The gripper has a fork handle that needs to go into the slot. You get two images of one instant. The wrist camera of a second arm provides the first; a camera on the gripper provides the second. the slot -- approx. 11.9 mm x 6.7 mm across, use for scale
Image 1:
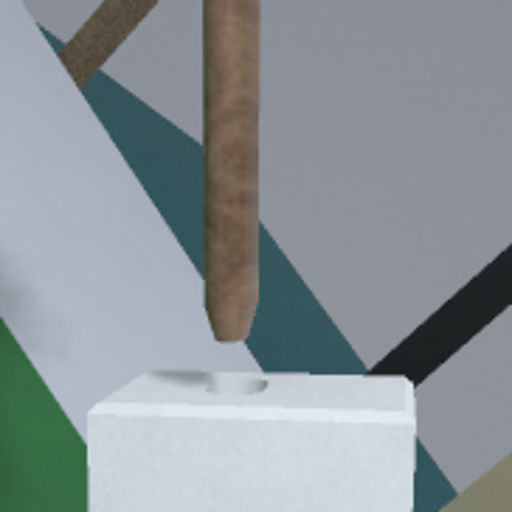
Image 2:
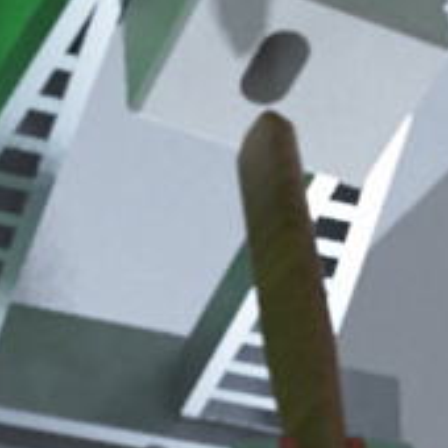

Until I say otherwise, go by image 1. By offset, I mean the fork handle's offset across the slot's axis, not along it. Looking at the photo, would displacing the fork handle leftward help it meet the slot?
No
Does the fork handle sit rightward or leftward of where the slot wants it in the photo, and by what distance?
Leftward, 0.8 mm
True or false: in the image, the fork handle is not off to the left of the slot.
False
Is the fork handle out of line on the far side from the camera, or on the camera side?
On the camera side, 5.0 mm.
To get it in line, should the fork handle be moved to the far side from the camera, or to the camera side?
To the far side from the camera, 5.0 mm.
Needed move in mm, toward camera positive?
-5.0 mm
